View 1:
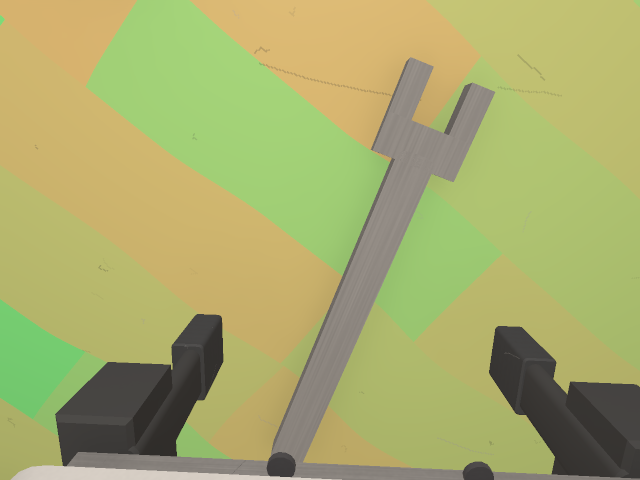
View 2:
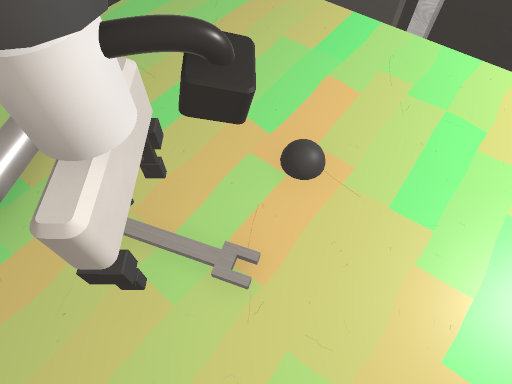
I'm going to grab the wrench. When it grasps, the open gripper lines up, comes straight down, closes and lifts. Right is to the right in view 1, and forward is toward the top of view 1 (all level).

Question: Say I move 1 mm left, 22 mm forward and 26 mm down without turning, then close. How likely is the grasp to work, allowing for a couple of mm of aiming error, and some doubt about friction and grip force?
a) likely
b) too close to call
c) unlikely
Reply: a
